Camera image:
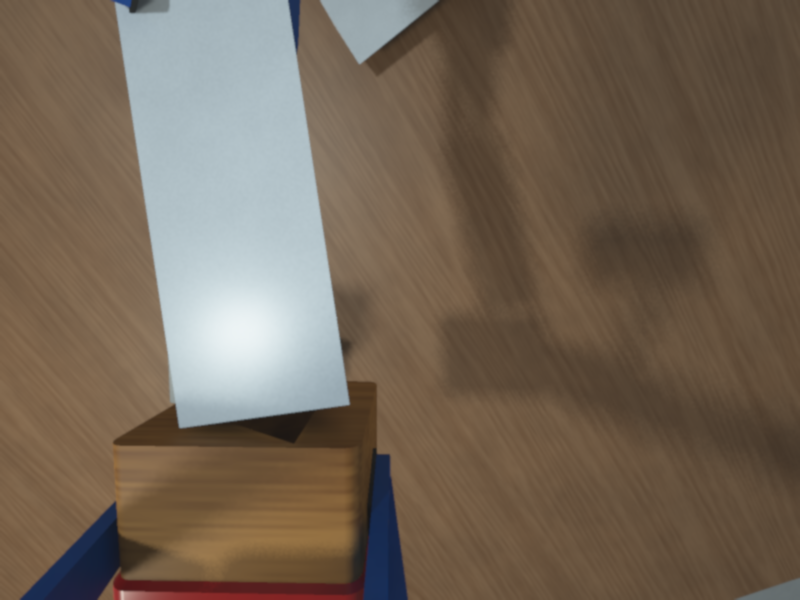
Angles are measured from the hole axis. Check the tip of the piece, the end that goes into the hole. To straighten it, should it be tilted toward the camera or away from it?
Away from it
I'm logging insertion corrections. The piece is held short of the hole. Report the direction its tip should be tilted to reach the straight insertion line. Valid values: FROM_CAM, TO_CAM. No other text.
FROM_CAM
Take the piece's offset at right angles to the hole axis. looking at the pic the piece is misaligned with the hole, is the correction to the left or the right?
to the left
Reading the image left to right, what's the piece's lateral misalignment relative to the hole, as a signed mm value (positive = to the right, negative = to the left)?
+2.8 mm
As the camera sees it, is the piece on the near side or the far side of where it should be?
the near side
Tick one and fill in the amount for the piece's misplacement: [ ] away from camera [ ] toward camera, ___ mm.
Toward camera, 7.5 mm
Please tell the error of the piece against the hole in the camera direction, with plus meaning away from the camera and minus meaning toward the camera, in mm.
-7.5 mm
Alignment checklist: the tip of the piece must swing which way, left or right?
left
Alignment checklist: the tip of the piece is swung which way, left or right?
right
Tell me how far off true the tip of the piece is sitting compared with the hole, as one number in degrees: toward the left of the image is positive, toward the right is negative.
-7°
